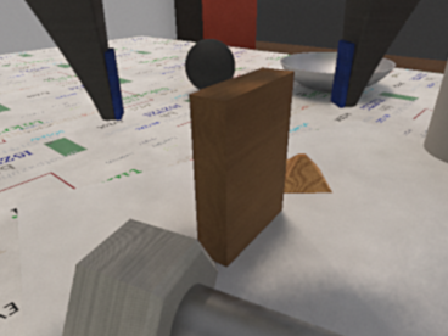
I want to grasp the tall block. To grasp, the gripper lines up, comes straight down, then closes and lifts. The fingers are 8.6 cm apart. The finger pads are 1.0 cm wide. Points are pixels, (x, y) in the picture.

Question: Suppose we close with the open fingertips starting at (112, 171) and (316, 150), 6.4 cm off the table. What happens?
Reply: A finger catches its edge, and pushes it aside.
